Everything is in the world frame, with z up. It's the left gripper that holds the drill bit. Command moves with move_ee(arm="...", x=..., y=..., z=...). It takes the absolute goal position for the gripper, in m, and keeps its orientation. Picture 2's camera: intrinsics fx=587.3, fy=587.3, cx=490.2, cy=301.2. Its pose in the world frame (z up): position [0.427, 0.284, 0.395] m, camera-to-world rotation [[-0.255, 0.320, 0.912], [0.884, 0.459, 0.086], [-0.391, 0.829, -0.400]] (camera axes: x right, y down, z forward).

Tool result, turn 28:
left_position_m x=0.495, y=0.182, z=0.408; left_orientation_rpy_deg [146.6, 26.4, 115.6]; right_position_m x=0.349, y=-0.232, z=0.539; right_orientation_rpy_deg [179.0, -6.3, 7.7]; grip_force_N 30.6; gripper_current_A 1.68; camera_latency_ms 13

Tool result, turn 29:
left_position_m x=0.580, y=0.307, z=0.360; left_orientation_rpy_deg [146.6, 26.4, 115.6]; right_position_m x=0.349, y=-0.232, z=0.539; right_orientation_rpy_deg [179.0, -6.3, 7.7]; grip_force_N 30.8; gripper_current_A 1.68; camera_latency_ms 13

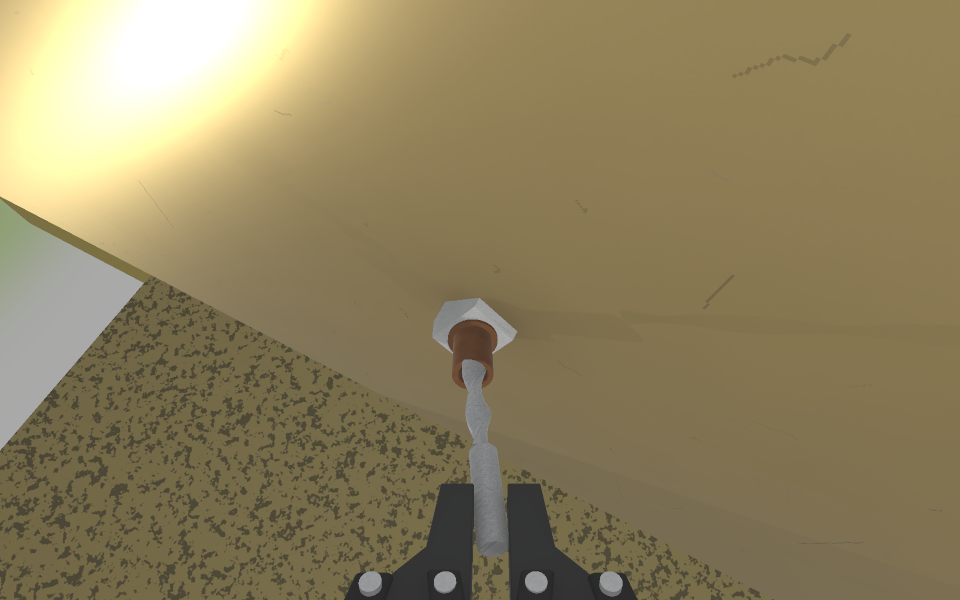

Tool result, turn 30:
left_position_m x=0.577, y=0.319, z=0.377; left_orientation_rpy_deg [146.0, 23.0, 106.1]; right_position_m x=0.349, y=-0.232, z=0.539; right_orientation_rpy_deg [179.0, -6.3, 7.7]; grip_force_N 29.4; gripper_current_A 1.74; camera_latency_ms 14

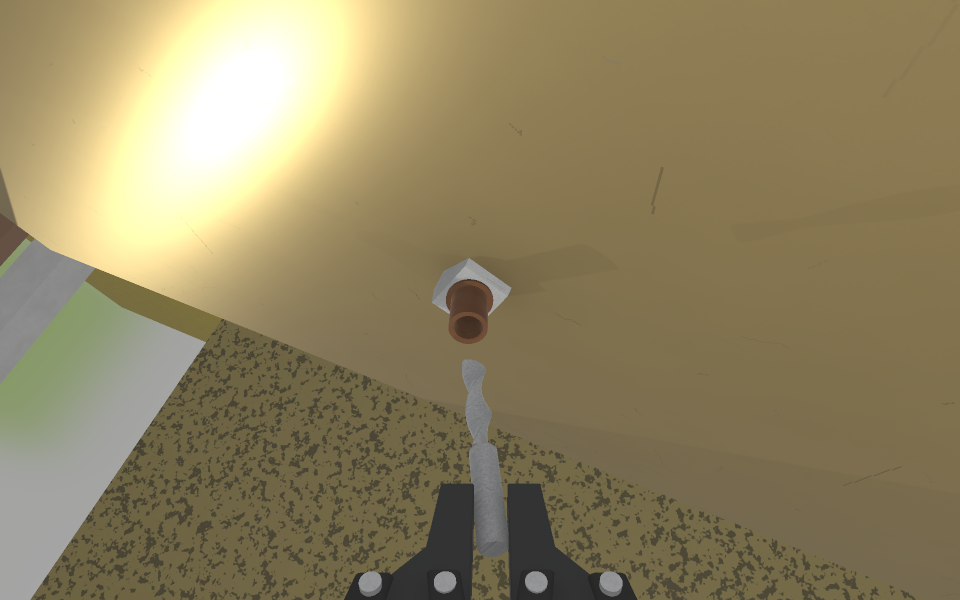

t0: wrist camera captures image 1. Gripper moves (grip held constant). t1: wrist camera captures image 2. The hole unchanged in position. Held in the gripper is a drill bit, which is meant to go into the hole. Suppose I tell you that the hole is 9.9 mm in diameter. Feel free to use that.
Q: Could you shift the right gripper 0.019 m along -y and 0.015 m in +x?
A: move_ee(arm="right", x=0.364, y=-0.251, z=0.539)

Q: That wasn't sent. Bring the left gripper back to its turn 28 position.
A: move_ee(arm="left", x=0.495, y=0.182, z=0.408)

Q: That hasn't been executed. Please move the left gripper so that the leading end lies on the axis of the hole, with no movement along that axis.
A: move_ee(arm="left", x=0.578, y=0.317, z=0.378)
